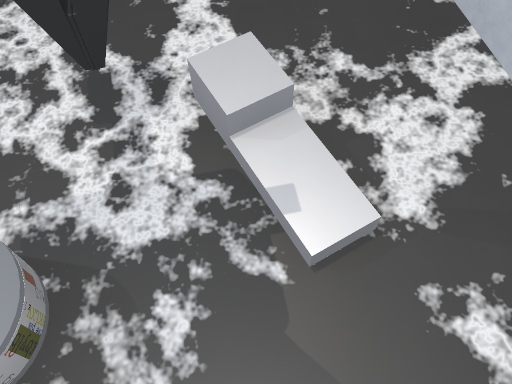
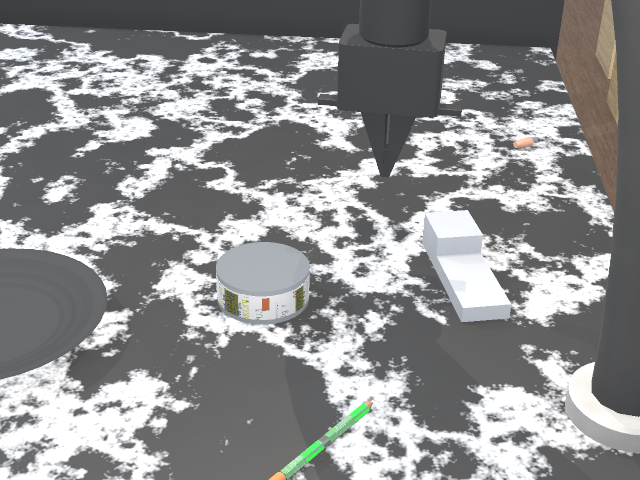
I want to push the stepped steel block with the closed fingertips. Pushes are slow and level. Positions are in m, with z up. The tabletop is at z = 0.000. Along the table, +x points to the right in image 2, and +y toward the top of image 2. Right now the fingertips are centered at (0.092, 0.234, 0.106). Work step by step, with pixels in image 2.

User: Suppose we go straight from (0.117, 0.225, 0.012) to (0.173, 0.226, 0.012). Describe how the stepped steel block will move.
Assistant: Center of mass: (460, 258)
Path: (406, 267) to (465, 267)
Looking along the push, its line passes 0.014 m right of the center of mass.
Pushing on the right turns it counterclockwise.
Answer: It slides, and turns counterclockwise by about 25° (seen from above).
